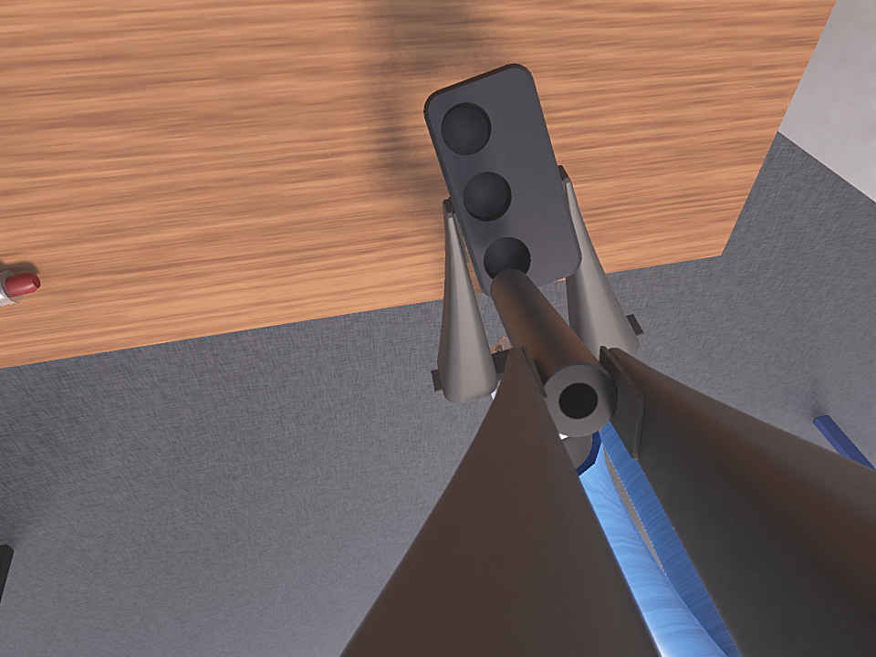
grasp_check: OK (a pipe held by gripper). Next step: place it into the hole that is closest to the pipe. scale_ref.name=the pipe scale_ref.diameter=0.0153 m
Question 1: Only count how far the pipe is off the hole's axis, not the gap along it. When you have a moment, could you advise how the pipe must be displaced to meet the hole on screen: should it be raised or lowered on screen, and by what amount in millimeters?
Raised, 7 mm
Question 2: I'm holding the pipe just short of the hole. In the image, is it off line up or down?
down
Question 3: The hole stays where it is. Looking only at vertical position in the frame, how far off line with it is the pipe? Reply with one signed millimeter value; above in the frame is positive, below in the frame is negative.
-7 mm
